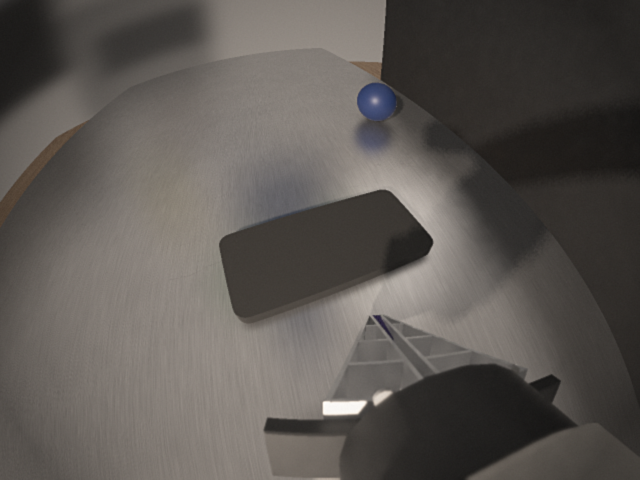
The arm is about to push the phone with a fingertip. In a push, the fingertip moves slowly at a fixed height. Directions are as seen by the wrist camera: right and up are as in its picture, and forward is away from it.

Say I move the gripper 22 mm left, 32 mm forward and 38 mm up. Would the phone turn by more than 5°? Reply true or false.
false
